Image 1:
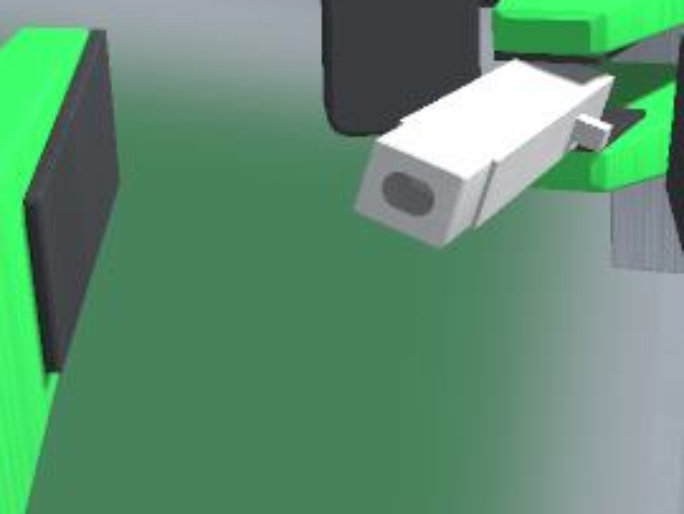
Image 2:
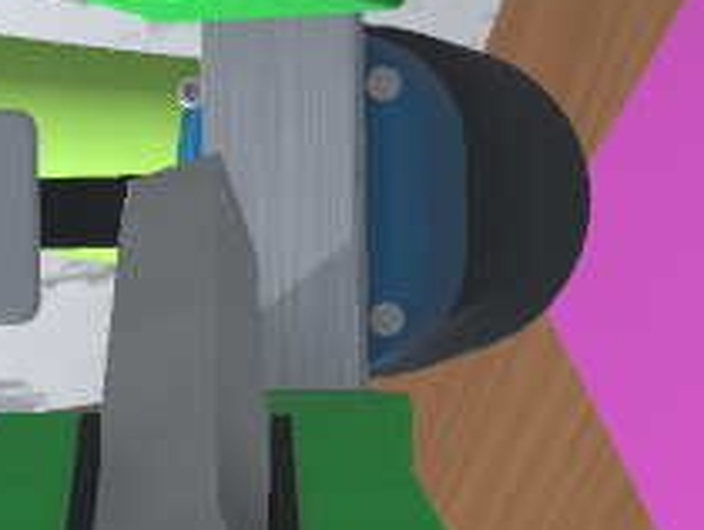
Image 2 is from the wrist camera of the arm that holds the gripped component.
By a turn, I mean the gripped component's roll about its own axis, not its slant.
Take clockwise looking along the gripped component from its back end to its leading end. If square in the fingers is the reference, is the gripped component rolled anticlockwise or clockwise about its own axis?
anticlockwise
